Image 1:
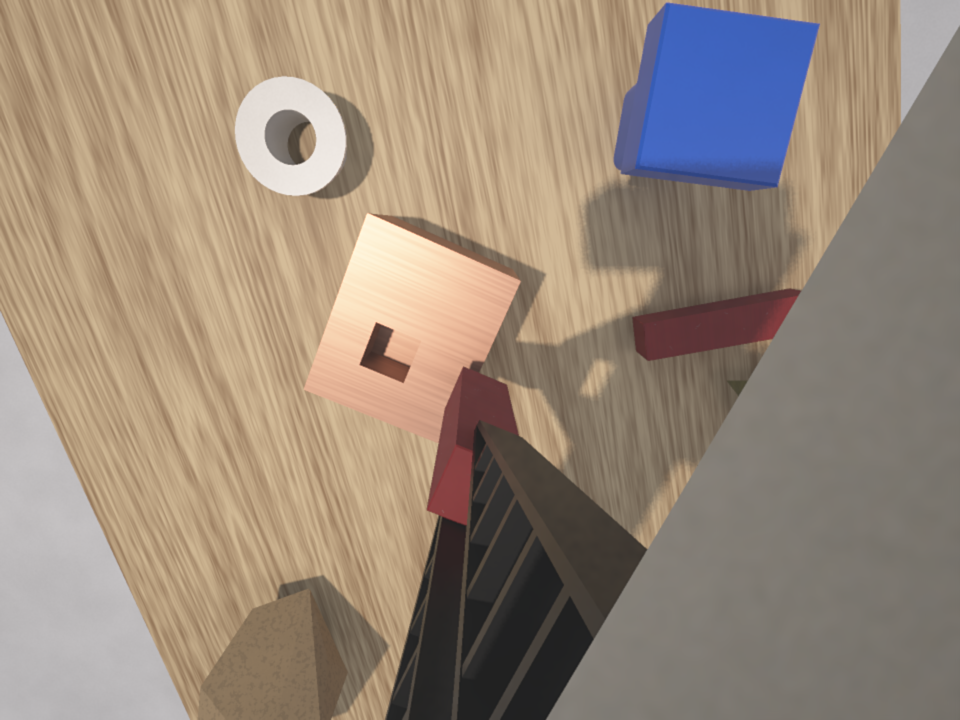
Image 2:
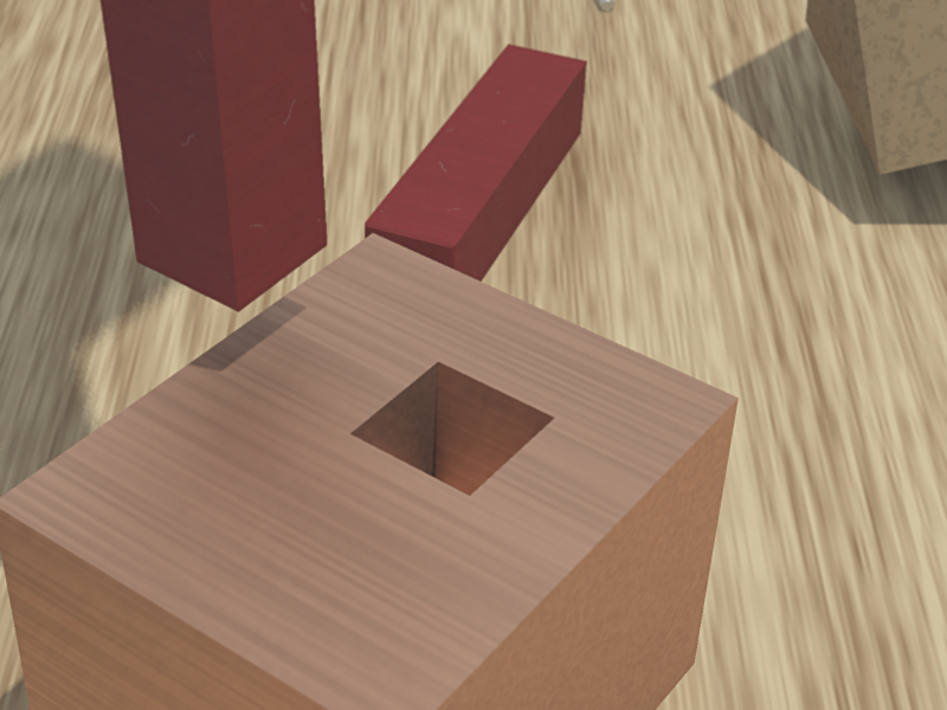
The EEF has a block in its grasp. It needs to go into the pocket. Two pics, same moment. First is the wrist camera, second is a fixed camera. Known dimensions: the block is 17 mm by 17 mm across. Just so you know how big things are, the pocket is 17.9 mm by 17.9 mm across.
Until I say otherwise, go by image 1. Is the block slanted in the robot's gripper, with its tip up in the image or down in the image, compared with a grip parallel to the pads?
down

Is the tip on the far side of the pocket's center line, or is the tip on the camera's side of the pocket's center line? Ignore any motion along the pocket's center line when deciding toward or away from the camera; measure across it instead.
far side

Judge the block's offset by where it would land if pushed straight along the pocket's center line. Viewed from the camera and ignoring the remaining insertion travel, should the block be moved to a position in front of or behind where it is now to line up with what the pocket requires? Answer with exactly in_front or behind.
in_front

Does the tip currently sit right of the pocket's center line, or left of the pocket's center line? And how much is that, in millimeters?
right, 34.5 mm

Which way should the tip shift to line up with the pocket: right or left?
left

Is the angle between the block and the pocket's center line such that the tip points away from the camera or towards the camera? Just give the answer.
away

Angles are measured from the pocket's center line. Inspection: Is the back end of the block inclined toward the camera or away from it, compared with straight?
The back end is inclined 2° toward the camera.

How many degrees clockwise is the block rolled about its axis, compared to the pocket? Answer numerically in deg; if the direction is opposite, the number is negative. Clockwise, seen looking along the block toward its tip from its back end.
0

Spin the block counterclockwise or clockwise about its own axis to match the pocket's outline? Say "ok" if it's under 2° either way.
ok

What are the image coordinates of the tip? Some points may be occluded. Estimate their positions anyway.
[475, 396]

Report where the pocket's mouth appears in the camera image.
[389, 353]

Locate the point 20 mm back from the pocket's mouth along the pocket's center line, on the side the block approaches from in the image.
[379, 367]

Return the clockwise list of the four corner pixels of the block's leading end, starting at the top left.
[463, 365], [507, 384], [488, 425], [444, 408]

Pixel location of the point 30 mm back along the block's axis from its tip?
[476, 425]

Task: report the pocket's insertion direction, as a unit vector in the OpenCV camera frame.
[0.00, -0.26, 0.97]

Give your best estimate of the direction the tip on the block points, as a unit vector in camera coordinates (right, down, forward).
[-0.01, -0.22, 0.97]

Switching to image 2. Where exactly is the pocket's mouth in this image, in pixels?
[453, 425]

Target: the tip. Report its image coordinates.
[233, 255]

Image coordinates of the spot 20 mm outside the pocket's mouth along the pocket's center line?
[458, 293]

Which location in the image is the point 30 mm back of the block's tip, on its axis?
[213, 47]

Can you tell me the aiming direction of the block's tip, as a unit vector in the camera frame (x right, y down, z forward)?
[-0.01, 0.76, 0.64]

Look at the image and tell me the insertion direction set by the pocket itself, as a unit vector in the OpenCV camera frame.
[-0.03, 0.78, 0.62]

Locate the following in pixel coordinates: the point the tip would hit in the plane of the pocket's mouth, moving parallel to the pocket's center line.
[237, 321]

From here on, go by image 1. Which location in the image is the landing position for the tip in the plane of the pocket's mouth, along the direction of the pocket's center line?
[476, 387]

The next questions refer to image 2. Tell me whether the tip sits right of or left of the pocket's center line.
left

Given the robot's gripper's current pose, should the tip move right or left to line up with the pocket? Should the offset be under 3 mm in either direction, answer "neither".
right

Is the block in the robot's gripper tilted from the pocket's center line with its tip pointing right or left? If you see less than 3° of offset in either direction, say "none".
none
